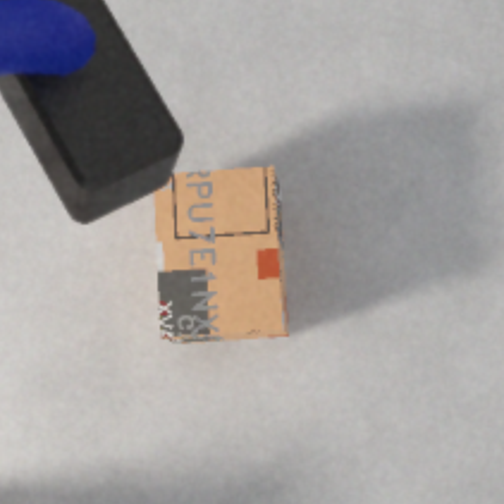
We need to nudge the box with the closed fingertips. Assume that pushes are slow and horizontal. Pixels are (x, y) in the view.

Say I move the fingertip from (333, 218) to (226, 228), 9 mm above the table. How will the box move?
It slides, and turns counterclockwise by about 35° (seen from above).

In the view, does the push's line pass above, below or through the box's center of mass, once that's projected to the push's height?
Above it

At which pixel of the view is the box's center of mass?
(223, 258)

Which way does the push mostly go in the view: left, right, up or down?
left
